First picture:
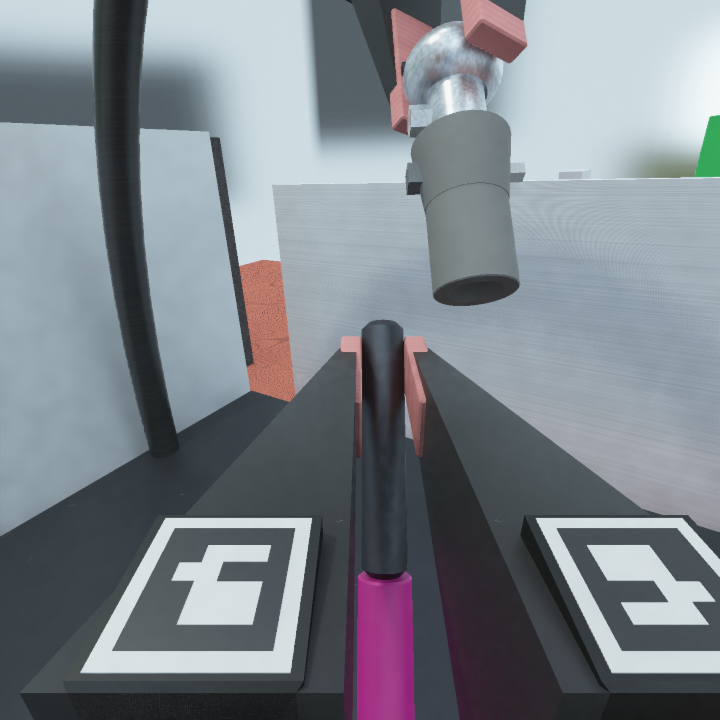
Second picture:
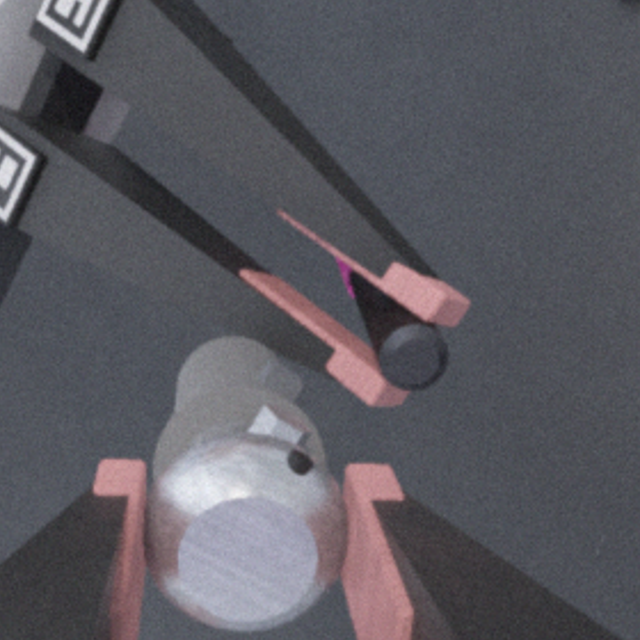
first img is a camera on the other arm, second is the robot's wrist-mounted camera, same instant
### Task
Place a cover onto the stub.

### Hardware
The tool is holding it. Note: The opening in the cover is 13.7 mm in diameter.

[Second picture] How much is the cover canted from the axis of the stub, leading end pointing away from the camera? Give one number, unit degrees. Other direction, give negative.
1.1

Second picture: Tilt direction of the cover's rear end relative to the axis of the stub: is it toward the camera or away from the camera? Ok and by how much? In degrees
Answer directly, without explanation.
Toward, 1.1°

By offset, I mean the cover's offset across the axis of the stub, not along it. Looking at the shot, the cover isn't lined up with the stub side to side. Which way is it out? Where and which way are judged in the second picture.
Left

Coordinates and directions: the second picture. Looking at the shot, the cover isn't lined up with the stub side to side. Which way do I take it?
Right
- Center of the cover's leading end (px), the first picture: (475, 292)
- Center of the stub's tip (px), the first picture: (382, 323)
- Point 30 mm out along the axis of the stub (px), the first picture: (381, 231)
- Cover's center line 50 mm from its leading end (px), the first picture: (456, 115)
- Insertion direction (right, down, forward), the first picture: [0.00, 0.98, -0.18]
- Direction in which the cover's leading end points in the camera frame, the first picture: [0.05, 0.98, -0.20]
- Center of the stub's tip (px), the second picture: (415, 361)
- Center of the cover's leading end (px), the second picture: (232, 391)
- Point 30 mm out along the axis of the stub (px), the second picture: (442, 419)
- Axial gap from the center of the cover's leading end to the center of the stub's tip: 1 mm
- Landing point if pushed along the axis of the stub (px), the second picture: (232, 389)
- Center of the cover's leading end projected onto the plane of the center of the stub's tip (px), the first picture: (475, 295)
